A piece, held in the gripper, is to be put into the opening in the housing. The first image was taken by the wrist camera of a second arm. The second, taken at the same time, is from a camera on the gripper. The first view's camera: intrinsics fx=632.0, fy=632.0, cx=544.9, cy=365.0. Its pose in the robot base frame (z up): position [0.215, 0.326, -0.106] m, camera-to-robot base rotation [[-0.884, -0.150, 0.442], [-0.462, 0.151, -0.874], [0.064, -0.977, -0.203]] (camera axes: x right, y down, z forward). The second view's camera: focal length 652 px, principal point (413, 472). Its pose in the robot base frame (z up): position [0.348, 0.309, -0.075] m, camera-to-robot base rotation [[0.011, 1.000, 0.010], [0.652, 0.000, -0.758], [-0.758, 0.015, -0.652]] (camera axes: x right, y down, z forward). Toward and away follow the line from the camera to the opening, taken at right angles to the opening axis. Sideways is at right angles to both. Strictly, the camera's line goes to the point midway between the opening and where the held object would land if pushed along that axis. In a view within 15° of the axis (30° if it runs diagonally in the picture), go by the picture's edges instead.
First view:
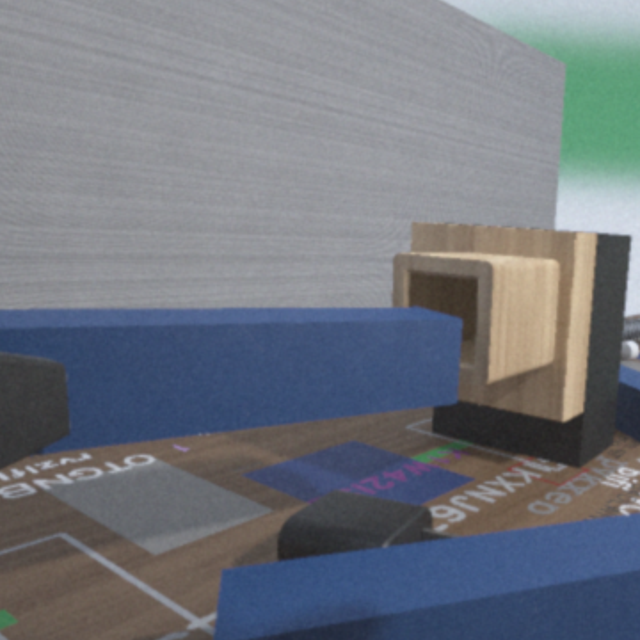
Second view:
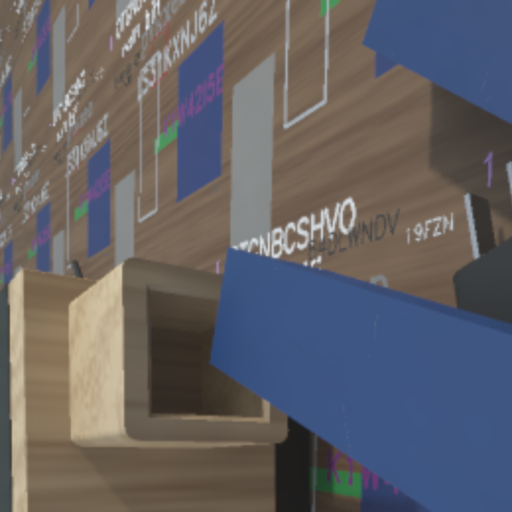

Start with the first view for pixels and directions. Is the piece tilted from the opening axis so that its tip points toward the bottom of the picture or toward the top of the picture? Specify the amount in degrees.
down, 7°

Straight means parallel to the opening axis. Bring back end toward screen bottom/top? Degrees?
Toward screen bottom, 7°

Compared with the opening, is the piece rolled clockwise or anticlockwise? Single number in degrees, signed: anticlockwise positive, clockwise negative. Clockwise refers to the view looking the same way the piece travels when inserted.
-1

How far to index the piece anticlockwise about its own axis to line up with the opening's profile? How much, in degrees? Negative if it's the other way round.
1

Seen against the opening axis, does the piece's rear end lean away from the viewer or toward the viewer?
away

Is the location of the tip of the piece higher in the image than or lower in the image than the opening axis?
lower

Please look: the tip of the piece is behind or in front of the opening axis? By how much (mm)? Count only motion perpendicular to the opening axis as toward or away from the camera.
in front, 5.4 mm

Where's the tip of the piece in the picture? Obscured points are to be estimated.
(437, 353)

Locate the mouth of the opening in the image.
(439, 318)

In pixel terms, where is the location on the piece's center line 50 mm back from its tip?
(239, 365)

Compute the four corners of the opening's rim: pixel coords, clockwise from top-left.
(407, 272), (476, 279), (472, 365), (405, 353)

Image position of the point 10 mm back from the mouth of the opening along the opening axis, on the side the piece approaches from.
(417, 321)

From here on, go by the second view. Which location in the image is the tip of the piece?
(271, 315)

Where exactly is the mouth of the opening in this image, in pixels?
(212, 357)

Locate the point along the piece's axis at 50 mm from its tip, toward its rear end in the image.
(419, 381)

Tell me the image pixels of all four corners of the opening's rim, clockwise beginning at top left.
(151, 288), (264, 307), (265, 417), (153, 412)

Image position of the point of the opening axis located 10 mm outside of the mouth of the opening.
(233, 350)

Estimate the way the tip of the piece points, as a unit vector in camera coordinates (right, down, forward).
[-0.59, -0.37, 0.71]

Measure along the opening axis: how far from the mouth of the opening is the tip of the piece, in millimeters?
11.0 mm

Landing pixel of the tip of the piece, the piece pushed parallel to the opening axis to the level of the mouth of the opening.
(246, 324)

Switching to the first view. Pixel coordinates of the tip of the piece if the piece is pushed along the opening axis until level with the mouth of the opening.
(460, 348)
